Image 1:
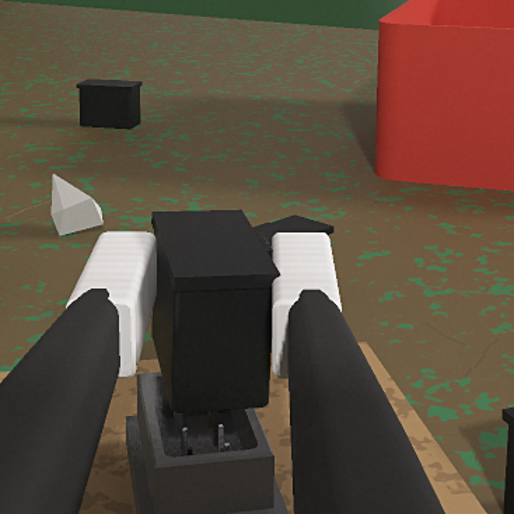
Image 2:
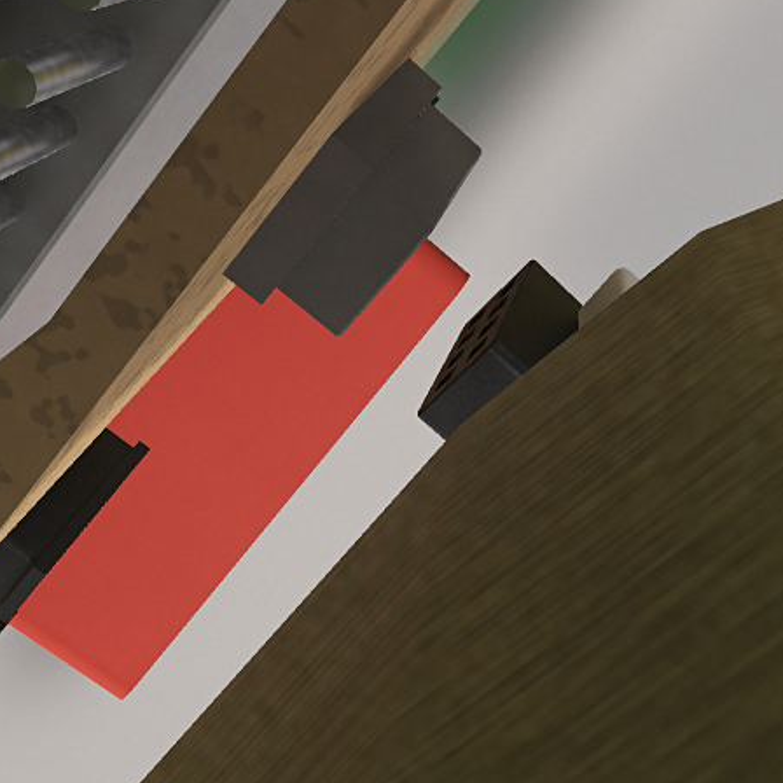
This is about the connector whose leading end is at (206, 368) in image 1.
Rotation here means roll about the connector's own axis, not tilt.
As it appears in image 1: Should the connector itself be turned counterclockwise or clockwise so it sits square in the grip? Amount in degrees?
Clockwise, 12°
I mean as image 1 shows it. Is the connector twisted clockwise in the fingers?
No
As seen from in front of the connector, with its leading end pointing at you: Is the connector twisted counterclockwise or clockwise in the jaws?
Clockwise
